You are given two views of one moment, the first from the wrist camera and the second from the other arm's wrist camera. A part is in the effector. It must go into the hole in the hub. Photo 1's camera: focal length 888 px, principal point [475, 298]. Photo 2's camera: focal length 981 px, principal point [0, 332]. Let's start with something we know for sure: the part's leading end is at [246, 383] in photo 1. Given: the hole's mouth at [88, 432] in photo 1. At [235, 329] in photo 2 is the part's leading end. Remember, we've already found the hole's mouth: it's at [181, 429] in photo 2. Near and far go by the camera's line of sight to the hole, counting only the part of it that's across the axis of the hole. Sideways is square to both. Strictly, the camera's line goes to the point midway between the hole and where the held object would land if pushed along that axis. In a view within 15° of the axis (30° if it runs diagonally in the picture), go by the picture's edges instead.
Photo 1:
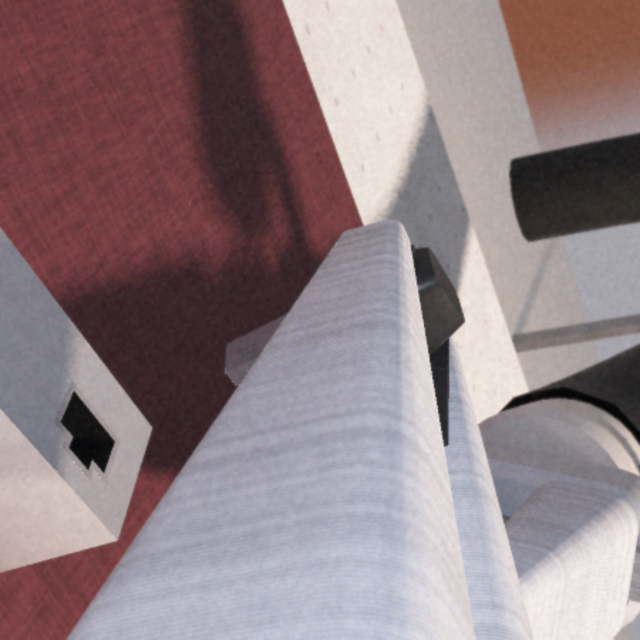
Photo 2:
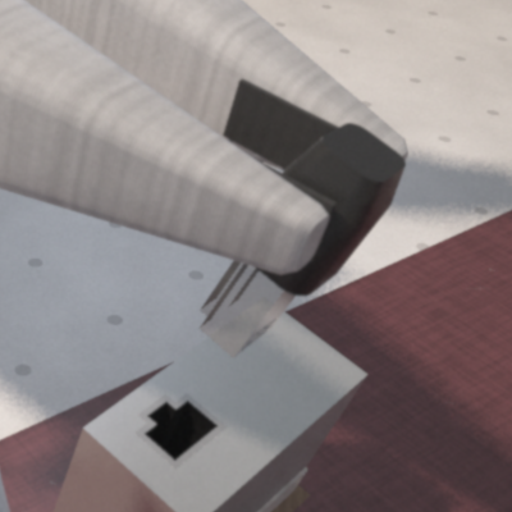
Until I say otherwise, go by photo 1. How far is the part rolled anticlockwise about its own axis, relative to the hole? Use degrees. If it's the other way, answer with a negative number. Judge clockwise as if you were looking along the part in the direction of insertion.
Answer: 3
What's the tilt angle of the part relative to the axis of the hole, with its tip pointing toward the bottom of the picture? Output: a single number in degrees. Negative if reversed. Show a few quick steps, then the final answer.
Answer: Tip at [246, 383]
30 mm back along its center line: [422, 296]
If it were straight, that would be at [434, 328]
The difference has a component of 34.4 px toward the top of the picture
At about 6.78 px/mm, that's 34.4 / 6.78 = 5.1 mm
Its rear end leans asin(5.1 / 30) = 10° that way, so its tip points toward the bottom of the picture
Answer: 10
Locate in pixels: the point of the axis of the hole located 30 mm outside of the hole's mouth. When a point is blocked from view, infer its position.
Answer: [268, 380]
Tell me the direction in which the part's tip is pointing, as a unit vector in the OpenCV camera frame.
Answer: [-0.89, 0.44, 0.12]
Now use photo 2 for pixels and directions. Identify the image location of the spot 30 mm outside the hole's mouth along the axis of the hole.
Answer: [239, 309]
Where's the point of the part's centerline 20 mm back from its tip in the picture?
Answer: [305, 232]
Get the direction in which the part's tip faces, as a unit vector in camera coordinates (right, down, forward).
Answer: [-0.31, 0.65, 0.69]
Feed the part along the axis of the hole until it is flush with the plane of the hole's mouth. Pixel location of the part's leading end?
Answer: [184, 432]
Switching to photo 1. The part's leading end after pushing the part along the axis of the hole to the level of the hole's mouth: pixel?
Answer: [90, 428]
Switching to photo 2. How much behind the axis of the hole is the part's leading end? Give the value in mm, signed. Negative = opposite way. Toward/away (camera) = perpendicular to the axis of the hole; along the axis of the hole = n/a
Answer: -0.3
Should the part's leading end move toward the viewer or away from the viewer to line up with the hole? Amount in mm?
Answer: 0.3 mm away
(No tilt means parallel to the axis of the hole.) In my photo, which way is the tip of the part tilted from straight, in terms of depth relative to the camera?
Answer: Toward the camera
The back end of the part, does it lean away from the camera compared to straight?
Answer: Yes
